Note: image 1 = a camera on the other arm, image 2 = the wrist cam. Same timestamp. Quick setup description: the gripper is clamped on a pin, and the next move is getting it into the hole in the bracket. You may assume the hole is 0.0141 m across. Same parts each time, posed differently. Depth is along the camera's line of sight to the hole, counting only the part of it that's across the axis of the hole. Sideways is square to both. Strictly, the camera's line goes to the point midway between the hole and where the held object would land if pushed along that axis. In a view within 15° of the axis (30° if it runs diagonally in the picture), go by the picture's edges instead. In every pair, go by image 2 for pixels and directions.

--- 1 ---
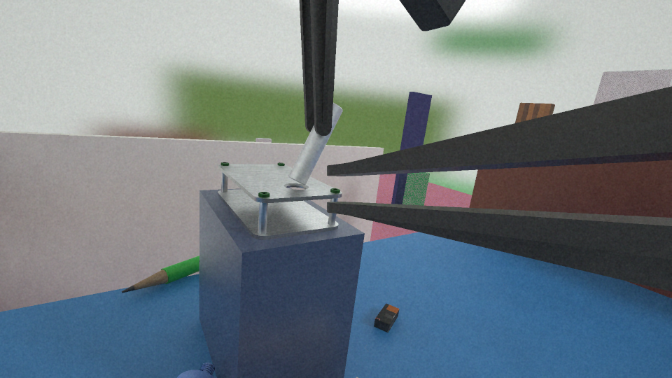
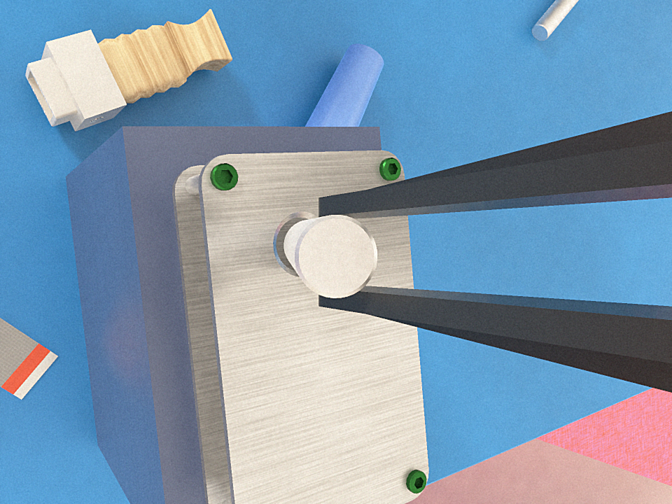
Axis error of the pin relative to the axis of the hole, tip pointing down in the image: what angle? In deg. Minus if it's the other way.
-2
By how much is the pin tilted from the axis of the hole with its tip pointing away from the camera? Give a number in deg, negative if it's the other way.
24
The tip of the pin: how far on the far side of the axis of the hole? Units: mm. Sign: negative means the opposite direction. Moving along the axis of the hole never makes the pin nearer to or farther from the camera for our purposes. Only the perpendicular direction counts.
0
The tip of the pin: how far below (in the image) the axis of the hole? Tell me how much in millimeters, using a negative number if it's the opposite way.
0
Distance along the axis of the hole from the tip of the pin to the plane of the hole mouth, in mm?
4 mm

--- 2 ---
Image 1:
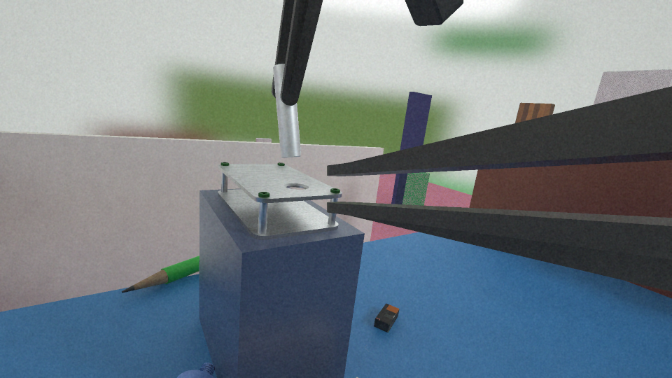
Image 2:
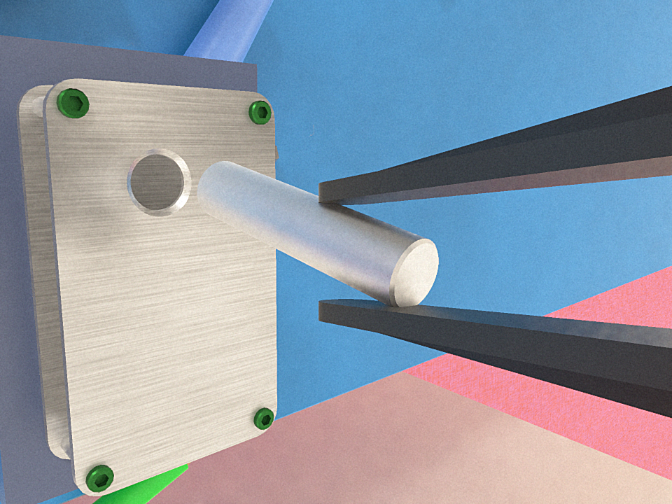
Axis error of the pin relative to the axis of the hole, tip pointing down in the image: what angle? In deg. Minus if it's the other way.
-10
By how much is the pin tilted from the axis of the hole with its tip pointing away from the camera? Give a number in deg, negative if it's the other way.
-7
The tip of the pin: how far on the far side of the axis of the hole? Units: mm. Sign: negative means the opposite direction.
5
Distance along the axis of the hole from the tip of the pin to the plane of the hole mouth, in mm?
20 mm

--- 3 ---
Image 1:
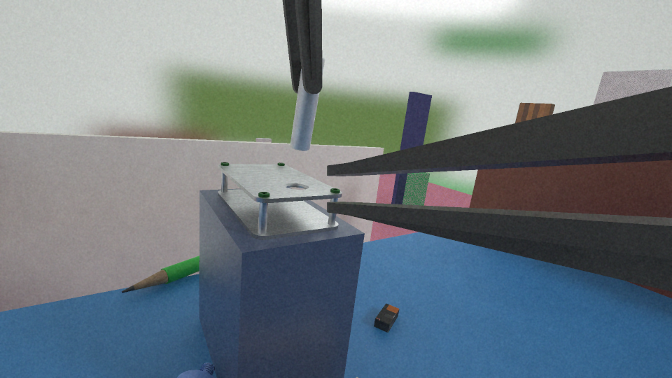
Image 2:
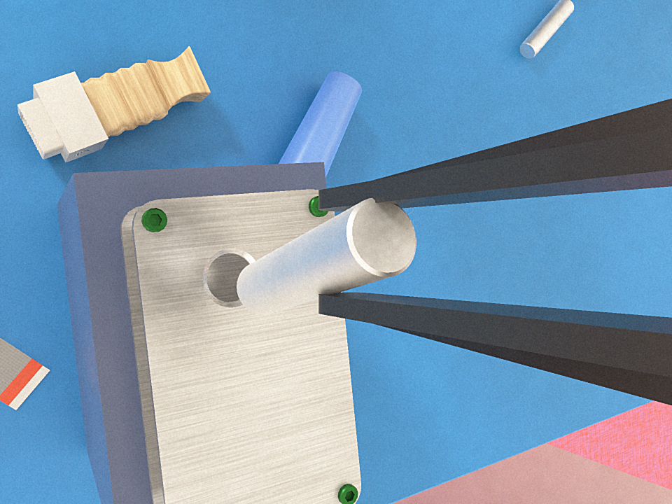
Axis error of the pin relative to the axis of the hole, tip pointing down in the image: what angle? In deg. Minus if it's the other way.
11
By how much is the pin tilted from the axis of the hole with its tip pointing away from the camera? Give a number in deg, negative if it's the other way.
2
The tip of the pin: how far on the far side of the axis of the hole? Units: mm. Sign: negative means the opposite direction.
-1
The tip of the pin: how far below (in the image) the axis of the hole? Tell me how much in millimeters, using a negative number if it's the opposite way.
2
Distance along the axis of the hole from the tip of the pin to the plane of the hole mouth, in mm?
26 mm

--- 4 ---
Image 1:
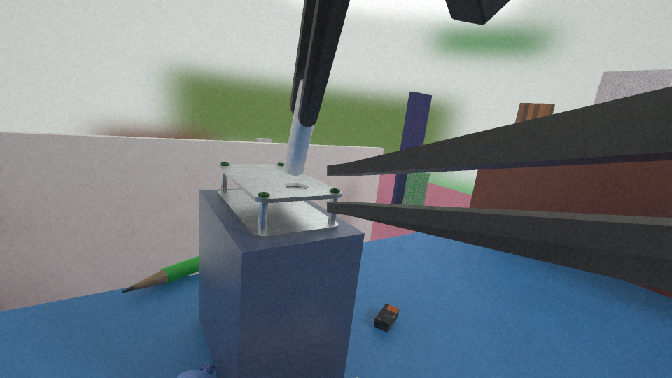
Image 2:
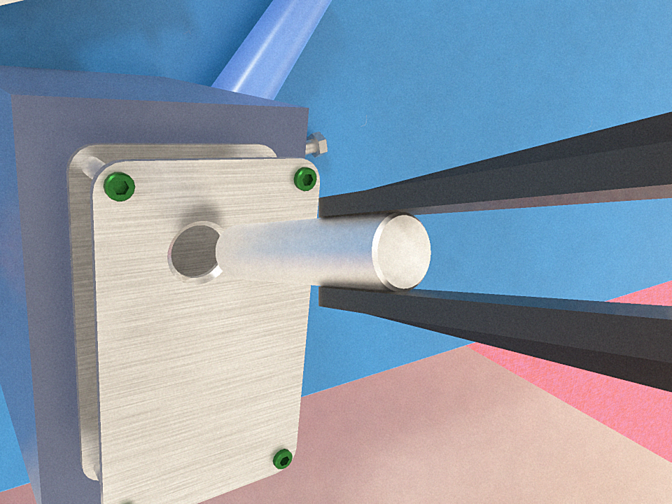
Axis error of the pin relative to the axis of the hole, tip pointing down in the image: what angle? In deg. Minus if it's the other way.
15
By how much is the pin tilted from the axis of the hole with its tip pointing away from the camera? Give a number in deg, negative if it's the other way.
10
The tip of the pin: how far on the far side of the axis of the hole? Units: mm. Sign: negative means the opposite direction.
2
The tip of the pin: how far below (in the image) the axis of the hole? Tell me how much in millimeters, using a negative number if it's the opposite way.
-6
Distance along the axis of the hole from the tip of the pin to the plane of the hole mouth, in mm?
11 mm

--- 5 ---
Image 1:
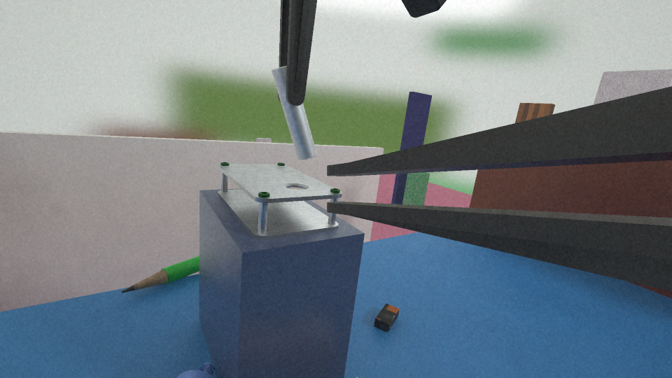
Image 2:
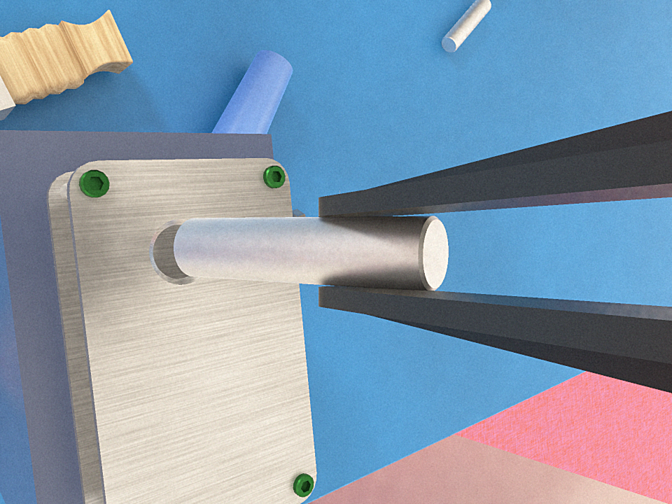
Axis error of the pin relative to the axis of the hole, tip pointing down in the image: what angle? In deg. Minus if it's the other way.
-2
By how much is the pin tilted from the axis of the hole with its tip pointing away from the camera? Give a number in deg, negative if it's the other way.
-22
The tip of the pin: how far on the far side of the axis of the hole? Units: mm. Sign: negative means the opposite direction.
-6
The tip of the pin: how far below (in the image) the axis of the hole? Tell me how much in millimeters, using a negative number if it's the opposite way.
-1
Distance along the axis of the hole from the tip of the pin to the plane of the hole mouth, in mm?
21 mm

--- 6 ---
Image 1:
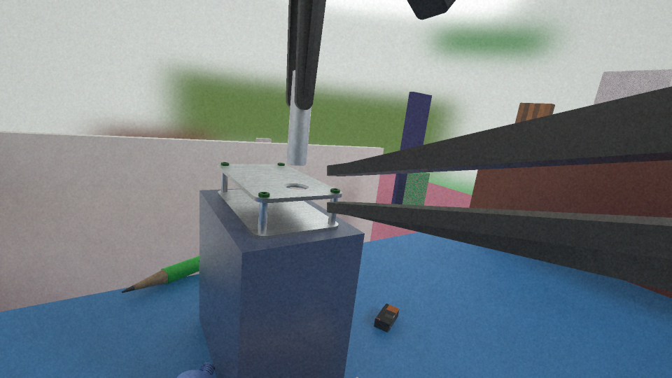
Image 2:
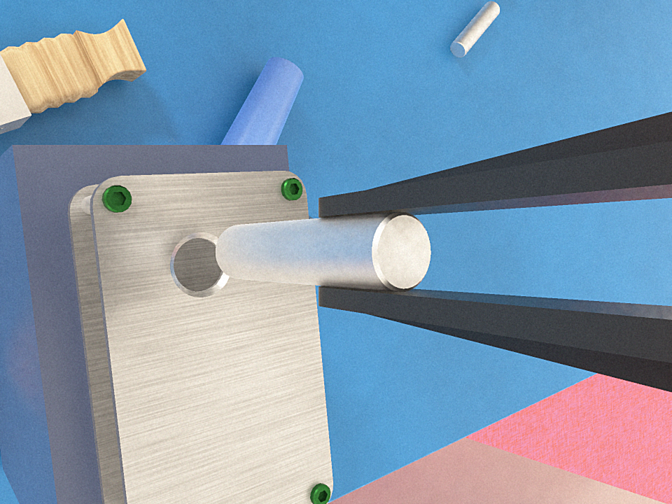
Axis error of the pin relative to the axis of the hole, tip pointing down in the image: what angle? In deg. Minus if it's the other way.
0
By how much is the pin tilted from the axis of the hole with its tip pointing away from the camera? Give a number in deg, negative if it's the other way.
0
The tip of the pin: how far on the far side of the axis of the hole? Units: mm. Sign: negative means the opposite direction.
3
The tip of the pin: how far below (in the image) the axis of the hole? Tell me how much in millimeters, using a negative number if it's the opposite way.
-3
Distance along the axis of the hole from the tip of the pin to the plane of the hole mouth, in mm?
16 mm
